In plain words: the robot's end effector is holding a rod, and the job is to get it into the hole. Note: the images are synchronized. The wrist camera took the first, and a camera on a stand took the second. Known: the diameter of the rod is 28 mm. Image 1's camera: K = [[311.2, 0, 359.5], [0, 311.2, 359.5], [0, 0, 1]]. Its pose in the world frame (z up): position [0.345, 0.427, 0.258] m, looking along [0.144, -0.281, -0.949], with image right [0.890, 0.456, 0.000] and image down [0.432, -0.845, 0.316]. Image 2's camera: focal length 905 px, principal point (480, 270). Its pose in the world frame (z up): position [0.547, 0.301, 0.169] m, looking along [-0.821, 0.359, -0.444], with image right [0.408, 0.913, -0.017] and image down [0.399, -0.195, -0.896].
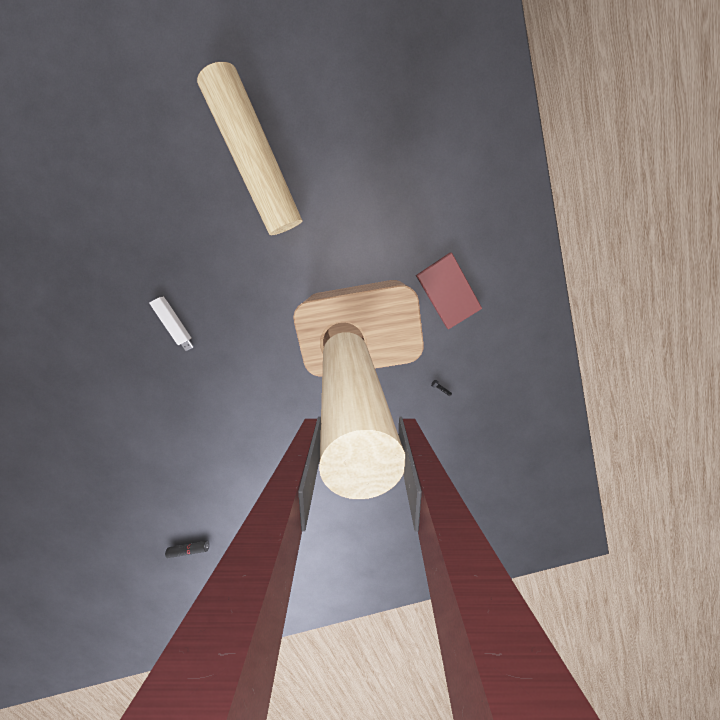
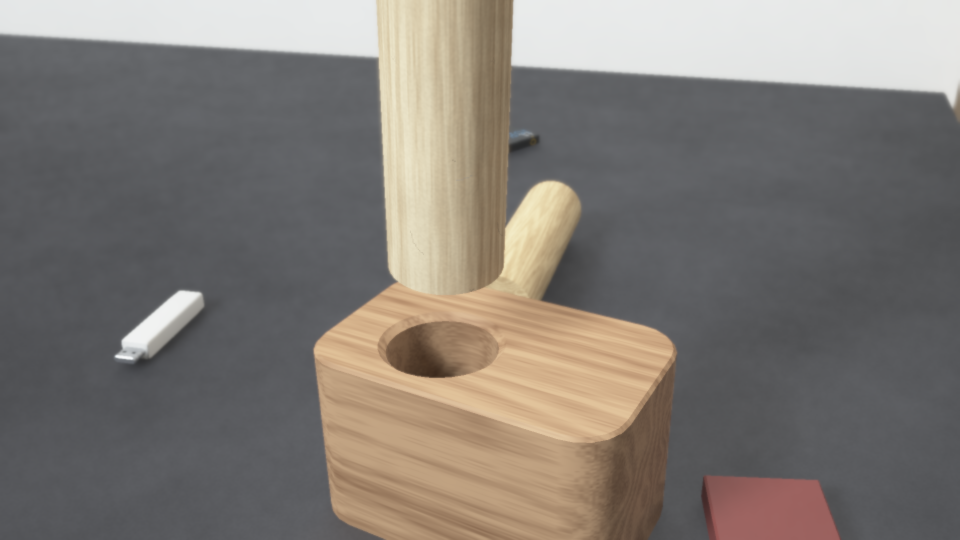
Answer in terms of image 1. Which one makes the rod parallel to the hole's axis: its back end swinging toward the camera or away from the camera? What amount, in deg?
Toward, 3°
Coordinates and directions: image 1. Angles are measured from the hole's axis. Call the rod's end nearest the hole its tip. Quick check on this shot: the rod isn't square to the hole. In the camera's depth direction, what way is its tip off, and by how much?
Toward the camera, 3°
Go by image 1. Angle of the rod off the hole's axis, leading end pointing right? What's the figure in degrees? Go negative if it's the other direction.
-6
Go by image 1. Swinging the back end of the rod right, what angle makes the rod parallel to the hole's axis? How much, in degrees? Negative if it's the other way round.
-6
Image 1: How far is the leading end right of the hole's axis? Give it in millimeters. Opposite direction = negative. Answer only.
+2
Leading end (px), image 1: (345, 353)
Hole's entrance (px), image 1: (343, 343)
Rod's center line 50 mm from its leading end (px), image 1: (351, 392)
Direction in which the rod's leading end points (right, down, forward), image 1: [-0.10, -0.38, 0.92]
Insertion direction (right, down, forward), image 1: [0.00, -0.32, 0.95]
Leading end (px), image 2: (446, 262)
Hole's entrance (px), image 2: (442, 342)
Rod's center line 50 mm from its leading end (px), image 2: (445, 63)
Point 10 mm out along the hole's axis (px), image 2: (440, 308)
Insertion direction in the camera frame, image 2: [0.02, 0.90, 0.44]
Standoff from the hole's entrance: 23 mm
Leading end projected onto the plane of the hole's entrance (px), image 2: (449, 345)
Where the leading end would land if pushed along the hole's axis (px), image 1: (347, 343)
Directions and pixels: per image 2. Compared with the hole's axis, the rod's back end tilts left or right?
Right
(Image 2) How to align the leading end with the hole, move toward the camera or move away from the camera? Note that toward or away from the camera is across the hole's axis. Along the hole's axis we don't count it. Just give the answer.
Away
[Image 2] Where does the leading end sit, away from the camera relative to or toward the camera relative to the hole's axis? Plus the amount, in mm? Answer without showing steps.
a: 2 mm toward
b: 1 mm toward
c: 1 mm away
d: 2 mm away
a
